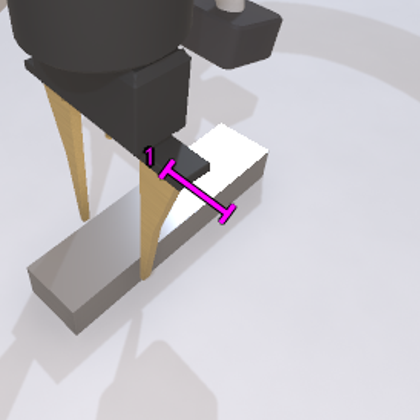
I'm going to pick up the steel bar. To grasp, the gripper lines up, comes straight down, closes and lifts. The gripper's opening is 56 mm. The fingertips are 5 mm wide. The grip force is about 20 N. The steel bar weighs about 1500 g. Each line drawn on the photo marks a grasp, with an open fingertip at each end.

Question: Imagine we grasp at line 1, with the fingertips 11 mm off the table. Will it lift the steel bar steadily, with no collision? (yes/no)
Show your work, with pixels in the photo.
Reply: Open fingertips: [166, 169] and [227, 213]
Way in: clear.
The fingers overlap it by 14 mm from their tips.
Width at the pads: 41 mm
Once gripped, the pads press on it head-on.
Weight: about 1500 g
Center of mass: [157, 217], 37 mm horizontally from the middle of where it's gripped
That's more twist than the pads can resist.
Answer: no
